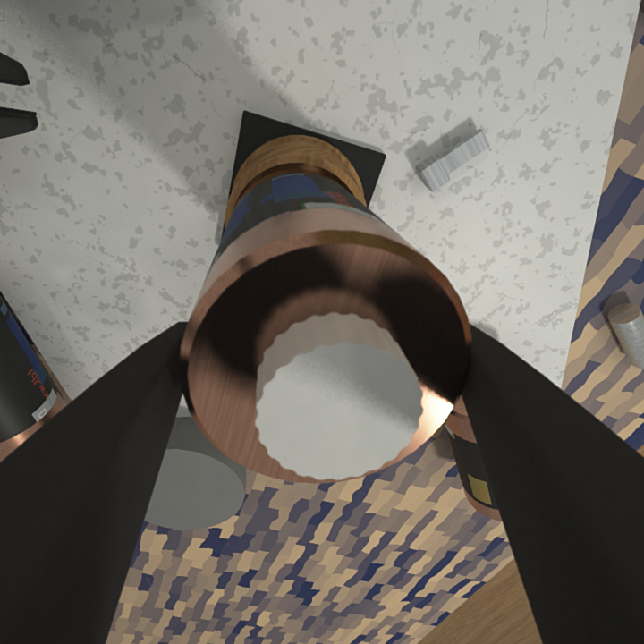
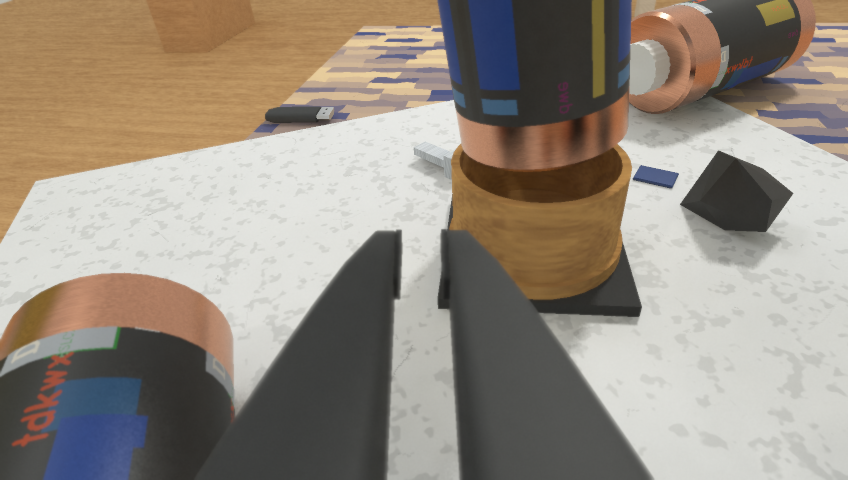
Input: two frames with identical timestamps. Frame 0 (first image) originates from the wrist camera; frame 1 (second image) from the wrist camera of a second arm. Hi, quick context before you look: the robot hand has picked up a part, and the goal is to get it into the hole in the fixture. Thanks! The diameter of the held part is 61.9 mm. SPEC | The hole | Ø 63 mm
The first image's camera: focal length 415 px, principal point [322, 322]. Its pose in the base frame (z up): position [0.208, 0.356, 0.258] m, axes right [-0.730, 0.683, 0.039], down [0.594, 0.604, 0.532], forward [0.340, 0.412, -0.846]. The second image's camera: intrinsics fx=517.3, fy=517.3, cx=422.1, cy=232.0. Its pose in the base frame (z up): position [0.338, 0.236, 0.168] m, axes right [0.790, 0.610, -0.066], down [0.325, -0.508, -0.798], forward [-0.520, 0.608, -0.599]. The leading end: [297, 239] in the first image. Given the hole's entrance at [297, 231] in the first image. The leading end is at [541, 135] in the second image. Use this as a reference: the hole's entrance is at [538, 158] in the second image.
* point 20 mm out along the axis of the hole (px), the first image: [297, 246]
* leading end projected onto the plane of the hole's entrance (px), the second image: [539, 158]
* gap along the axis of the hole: 10.3 mm
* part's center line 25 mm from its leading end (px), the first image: [300, 254]

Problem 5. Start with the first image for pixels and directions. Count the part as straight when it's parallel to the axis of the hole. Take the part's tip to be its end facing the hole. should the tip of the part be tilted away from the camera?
no

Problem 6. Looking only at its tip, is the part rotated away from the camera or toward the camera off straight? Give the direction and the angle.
Away from the camera, 7°

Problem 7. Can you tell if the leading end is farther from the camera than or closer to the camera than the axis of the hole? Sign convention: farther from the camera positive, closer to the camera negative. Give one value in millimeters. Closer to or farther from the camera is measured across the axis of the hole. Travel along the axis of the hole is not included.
0.4
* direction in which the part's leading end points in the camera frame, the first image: [-0.12, -0.43, 0.90]

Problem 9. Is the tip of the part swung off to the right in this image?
No.
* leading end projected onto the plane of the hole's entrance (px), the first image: [297, 231]
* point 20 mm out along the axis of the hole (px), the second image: [542, 111]
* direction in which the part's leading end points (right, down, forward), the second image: [0.19, 0.82, 0.54]
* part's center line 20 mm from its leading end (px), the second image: [538, 84]

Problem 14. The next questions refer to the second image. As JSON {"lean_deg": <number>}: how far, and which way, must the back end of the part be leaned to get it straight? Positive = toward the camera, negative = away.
{"lean_deg": 2}
